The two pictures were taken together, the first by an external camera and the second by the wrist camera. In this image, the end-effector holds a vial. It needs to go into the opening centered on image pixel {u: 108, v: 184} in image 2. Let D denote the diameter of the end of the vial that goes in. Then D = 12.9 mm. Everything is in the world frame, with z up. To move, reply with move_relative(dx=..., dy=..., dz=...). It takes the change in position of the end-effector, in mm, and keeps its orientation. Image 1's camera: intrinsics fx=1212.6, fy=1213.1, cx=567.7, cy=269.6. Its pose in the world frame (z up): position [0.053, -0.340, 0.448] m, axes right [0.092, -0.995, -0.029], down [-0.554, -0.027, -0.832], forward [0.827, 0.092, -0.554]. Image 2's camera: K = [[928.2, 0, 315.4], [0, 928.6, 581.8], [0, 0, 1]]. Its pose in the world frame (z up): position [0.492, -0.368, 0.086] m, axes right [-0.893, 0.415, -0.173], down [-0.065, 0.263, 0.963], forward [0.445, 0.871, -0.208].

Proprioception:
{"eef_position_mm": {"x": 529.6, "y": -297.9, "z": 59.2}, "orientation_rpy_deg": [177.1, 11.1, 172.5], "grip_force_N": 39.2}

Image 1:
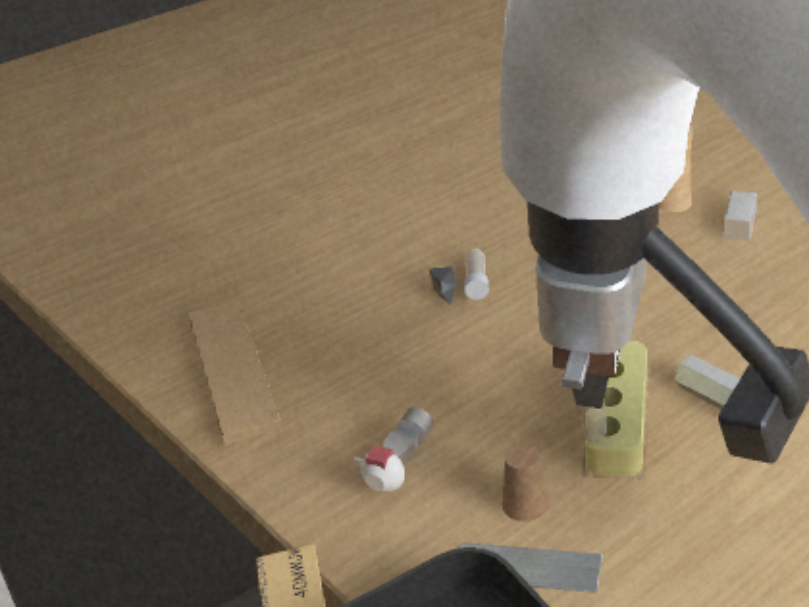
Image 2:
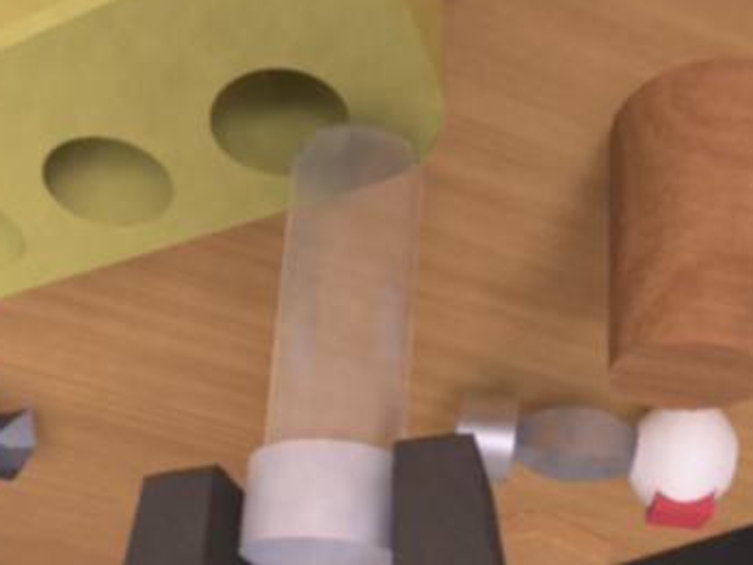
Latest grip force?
39.2 N
